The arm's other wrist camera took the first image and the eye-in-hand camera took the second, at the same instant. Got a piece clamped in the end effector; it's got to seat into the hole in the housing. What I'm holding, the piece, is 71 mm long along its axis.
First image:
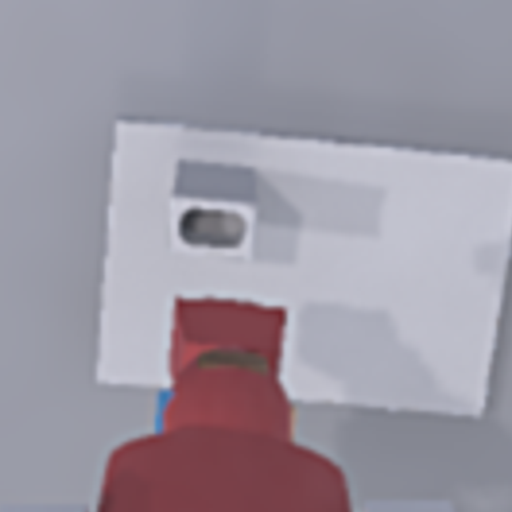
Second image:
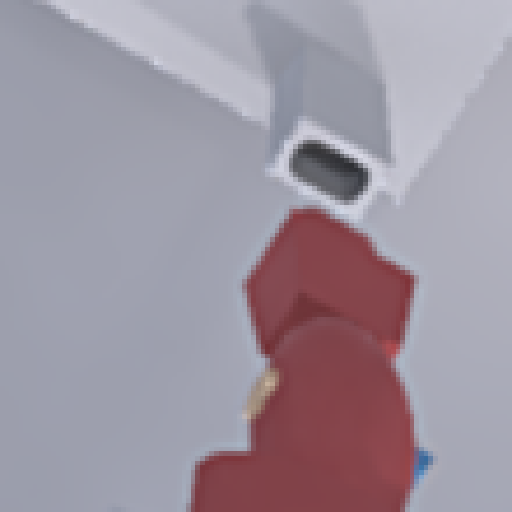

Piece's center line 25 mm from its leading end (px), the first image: (227, 389)
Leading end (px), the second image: (329, 241)
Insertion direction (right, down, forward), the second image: [0.02, -0.23, 0.97]
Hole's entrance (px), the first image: (212, 228)
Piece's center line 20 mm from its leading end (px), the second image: (331, 345)

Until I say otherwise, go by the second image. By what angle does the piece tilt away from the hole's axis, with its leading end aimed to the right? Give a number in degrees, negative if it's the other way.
-0.4
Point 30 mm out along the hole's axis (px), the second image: (329, 296)
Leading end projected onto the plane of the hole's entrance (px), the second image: (329, 130)
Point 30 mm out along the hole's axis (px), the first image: (210, 287)
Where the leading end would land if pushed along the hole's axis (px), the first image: (227, 258)

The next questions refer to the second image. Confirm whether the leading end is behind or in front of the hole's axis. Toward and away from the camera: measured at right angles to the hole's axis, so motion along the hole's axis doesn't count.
In front
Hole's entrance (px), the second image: (329, 171)
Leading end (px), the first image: (227, 318)
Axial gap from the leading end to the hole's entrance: 28 mm

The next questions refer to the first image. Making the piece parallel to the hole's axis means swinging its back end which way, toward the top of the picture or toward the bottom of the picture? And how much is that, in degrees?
0.4° up
